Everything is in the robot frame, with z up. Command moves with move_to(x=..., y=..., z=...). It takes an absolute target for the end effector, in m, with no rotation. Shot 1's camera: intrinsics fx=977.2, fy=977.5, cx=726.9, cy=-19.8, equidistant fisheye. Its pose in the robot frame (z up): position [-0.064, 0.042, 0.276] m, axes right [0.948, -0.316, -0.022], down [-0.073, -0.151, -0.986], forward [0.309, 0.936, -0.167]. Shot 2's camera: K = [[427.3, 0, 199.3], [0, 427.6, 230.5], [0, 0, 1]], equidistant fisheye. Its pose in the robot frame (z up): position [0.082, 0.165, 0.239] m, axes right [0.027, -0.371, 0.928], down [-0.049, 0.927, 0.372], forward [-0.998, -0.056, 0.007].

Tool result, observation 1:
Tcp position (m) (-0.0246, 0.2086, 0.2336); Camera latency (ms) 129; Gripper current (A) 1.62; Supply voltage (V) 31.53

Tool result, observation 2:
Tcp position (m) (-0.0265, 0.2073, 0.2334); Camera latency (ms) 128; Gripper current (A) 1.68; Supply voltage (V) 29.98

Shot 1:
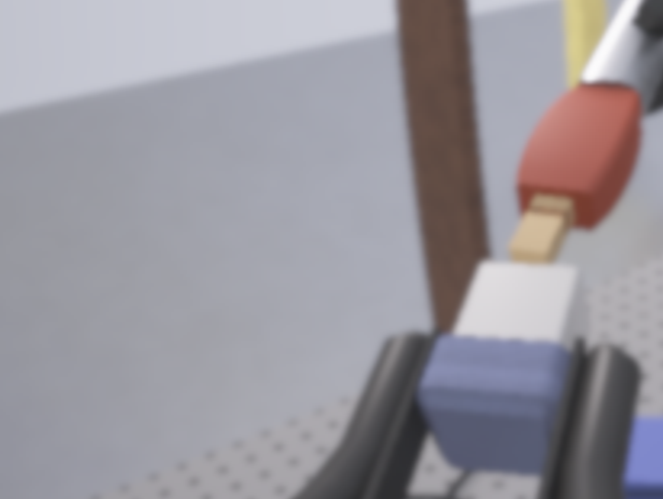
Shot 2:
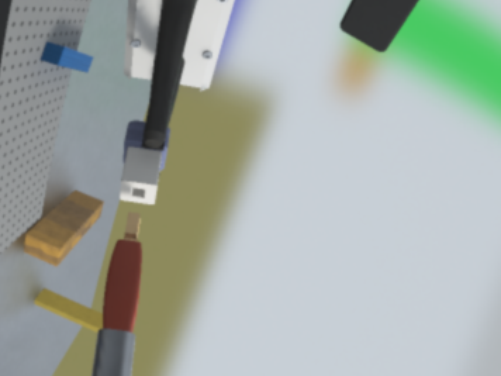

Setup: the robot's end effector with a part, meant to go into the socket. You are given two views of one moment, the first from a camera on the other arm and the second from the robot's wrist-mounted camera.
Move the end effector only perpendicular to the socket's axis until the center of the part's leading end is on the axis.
move_to(x=-0.0240, y=0.2063, z=0.2335)
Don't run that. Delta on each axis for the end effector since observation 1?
(-0.0019, -0.0013, -0.0002)
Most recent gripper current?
1.68 A
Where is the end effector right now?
(-0.0265, 0.2073, 0.2334)
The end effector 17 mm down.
move_to(x=-0.0265, y=0.2073, z=0.2164)
